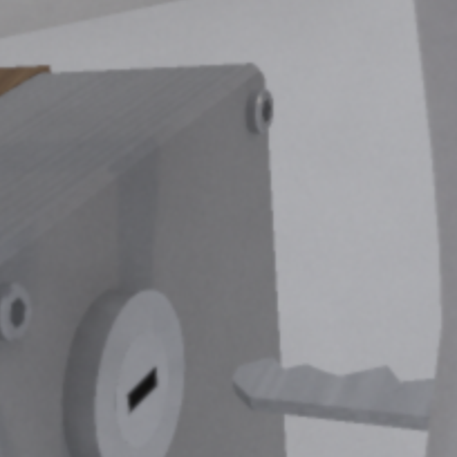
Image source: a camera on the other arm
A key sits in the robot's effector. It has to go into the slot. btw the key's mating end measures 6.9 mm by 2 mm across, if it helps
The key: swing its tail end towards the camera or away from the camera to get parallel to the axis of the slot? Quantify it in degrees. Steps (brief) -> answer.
If it were straight, the key would be seen about 68° from end-on
It's seen about 67° from end-on
Its tail end leans 68 - 67 = 1° towards the camera, so its tip points away from the camera
Answer: Away, 1°
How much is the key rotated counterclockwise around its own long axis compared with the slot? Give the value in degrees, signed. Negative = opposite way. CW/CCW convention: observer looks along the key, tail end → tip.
15
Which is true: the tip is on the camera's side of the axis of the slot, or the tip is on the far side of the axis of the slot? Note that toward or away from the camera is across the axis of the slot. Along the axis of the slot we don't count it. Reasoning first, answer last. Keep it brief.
Tip at (236, 379), slot at (142, 389)
Gap along the axis ≈ 9.5 mm
Pushed straight in, it lands at (157, 372)
Its miss has a component of 12.8 px away from the camera
Scale that way ≈ 3.82 px/mm
Offset = 12.8 / 3.82 = 3.4 mm
Answer: Far side
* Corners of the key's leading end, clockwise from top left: (238, 366), (241, 380), (234, 392), (231, 378)
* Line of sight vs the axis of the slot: 64°
